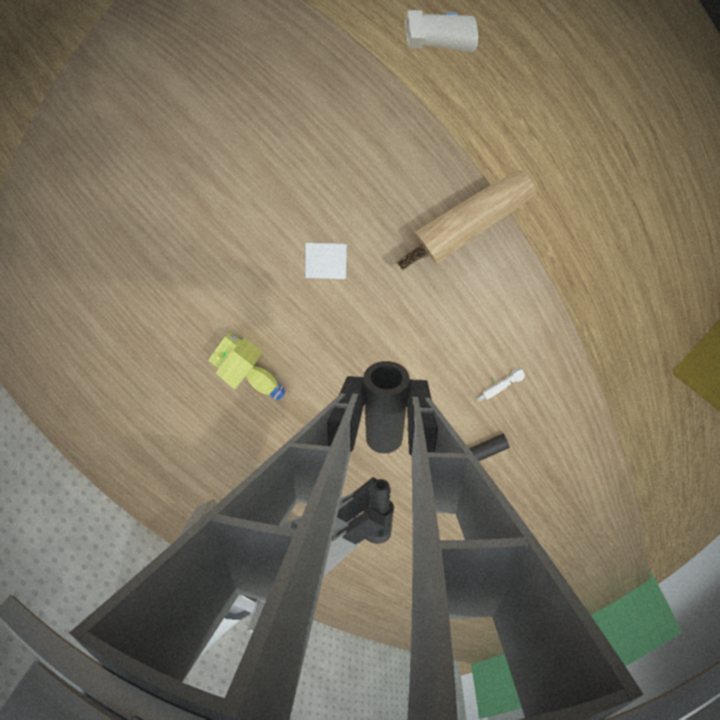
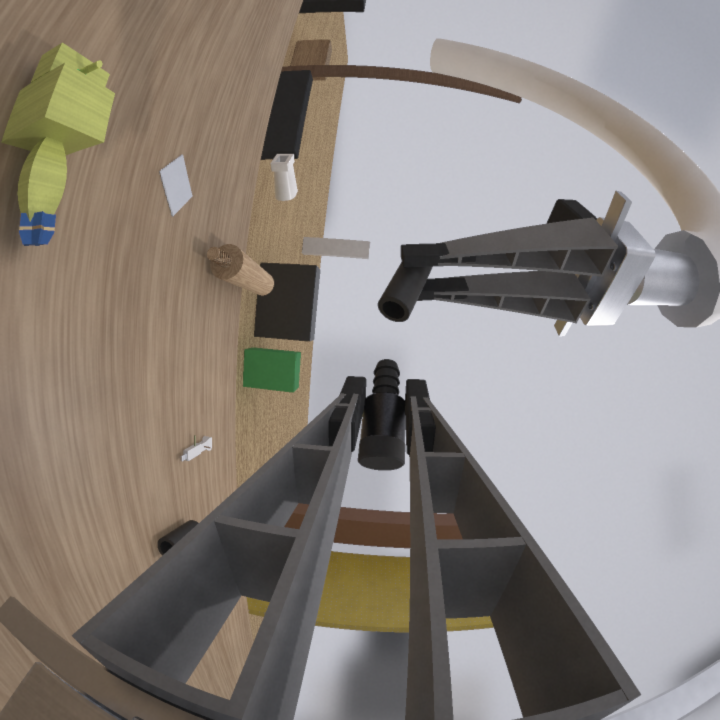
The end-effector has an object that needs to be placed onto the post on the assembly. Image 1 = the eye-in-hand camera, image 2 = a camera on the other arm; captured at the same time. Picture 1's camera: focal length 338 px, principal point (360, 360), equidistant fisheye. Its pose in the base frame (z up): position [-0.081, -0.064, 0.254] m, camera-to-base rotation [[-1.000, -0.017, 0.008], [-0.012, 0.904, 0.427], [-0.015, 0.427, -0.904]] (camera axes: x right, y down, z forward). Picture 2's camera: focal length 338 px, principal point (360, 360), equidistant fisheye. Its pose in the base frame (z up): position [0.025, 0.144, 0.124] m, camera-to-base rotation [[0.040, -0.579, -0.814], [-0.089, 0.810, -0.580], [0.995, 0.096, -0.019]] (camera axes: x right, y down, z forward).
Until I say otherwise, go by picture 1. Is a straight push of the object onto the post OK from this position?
No. Tilt the object's back end 19° to the far side, pivoting on its leading end. Move the object 2 mm to the far side. Then guide it straight on.
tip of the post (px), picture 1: (380, 484)
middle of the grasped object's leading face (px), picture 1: (384, 438)
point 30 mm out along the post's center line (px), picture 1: (384, 439)
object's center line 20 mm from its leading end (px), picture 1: (385, 411)
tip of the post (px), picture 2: (387, 365)
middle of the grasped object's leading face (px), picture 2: (393, 310)
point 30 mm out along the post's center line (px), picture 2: (389, 313)
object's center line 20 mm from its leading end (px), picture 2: (406, 284)
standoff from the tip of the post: 32 mm
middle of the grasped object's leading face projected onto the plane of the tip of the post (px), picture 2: (390, 365)
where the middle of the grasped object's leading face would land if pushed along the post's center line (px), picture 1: (380, 487)
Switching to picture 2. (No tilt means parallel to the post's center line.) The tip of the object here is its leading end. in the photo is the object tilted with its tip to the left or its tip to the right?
left
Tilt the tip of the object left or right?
Right
